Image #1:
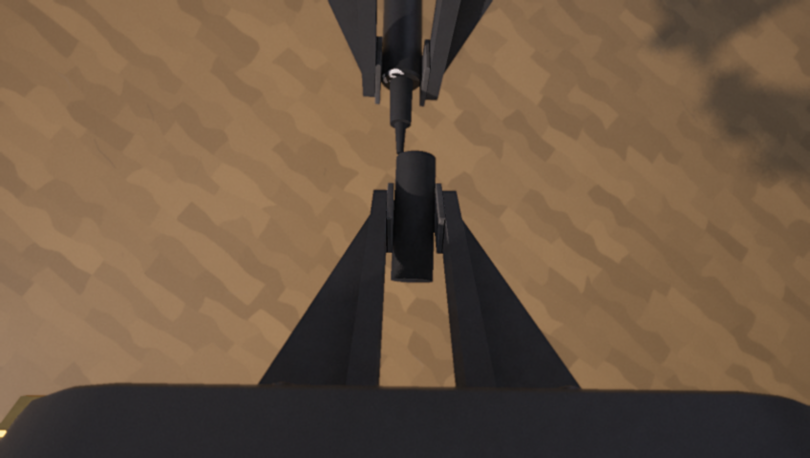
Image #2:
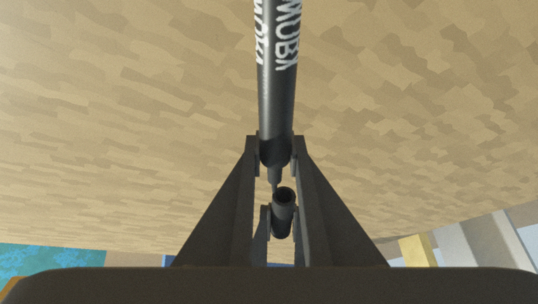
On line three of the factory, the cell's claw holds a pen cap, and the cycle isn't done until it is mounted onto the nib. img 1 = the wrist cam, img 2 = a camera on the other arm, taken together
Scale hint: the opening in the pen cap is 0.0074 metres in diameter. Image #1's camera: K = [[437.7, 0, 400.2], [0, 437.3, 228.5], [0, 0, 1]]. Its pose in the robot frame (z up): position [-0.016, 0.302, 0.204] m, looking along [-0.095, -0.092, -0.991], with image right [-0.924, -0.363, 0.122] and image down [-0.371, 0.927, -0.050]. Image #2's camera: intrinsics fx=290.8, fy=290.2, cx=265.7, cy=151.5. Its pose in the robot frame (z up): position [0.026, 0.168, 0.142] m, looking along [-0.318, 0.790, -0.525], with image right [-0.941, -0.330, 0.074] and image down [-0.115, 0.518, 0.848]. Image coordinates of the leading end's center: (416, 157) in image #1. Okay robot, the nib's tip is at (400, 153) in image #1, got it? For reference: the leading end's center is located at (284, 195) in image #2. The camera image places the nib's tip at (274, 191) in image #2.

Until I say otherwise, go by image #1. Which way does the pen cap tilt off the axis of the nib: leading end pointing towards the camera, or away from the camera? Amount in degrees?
Towards, 2 degrees
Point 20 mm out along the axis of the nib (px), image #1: (398, 227)
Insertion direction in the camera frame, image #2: [-0.01, -0.68, -0.73]
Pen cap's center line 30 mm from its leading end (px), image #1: (412, 272)
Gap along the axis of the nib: 0.2 cm
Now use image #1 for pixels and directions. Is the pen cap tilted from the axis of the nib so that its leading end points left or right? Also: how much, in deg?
Right, 1 degree
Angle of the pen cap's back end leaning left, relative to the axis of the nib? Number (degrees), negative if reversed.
1
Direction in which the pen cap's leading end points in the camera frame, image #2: [0.01, -0.66, -0.75]
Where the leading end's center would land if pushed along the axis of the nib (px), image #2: (284, 193)
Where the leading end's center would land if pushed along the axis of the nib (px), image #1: (416, 152)
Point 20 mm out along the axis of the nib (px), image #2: (273, 215)
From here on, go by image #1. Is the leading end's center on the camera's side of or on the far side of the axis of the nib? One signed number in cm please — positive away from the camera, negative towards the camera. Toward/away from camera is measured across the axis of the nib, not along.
-0.1
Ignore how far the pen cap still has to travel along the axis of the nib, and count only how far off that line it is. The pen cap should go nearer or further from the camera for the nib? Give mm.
Further, 1 mm.
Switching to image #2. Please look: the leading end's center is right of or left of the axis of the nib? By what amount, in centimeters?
Right, 0.4 cm
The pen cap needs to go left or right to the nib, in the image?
Left
